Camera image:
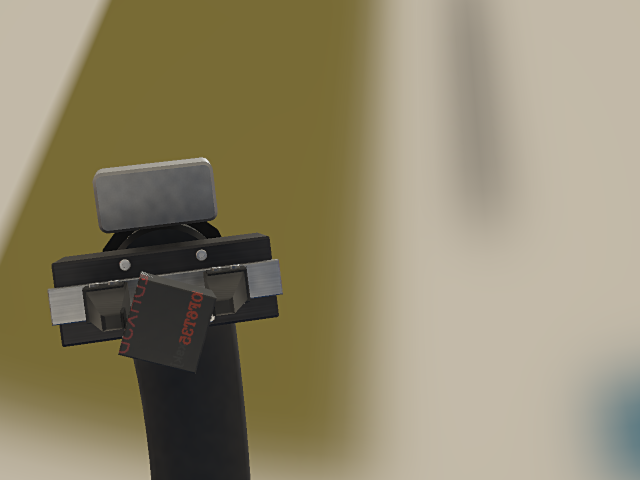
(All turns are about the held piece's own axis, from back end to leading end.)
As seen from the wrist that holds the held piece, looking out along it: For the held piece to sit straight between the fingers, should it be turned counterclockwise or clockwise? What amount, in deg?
Clockwise, 23°

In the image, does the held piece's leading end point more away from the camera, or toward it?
Toward

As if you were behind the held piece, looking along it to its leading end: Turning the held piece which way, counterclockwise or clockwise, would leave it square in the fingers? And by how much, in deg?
Clockwise, 23°
